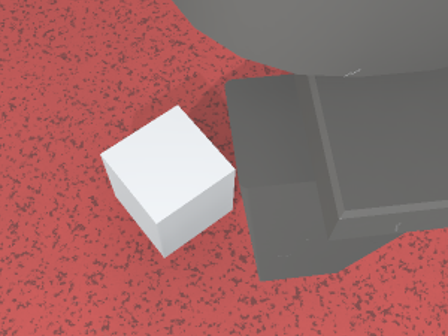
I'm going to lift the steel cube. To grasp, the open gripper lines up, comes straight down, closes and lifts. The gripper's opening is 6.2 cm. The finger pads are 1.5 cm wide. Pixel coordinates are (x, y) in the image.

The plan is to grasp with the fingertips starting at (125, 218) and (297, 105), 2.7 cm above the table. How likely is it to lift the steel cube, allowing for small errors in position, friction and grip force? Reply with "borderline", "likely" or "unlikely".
borderline
